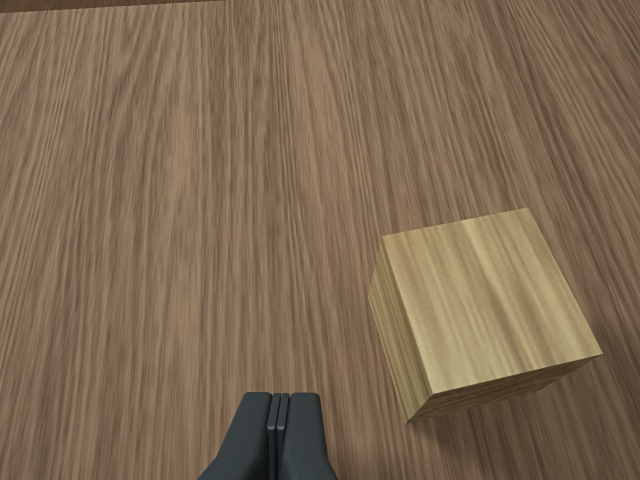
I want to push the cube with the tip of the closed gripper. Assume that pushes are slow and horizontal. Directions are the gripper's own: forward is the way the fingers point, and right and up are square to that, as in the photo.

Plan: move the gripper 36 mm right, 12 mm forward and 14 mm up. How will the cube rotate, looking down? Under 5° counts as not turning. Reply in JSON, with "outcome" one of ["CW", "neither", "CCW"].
{"outcome": "neither"}
